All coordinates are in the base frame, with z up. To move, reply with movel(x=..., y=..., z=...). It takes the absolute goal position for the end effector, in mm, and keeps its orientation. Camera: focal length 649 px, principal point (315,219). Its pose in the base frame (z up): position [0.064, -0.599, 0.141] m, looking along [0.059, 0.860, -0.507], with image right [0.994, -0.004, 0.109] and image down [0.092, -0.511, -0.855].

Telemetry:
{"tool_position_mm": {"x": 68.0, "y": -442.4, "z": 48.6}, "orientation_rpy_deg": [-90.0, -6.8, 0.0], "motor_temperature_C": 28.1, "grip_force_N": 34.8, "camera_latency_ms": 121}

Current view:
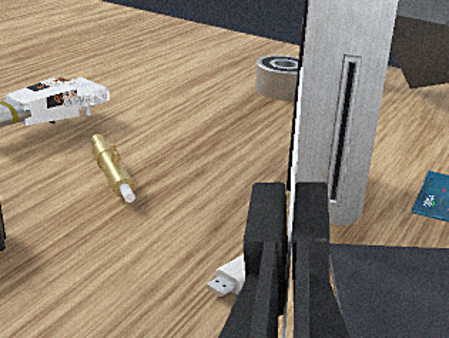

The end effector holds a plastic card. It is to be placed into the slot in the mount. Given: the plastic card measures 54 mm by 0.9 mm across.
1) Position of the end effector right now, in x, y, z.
{"x": 68.0, "y": -442.4, "z": 48.6}
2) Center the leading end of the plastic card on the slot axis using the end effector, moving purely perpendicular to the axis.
movel(x=84.4, y=-442.4, z=49.7)
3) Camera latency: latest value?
121 ms
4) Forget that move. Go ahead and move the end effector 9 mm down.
movel(x=68.0, y=-442.4, z=39.6)
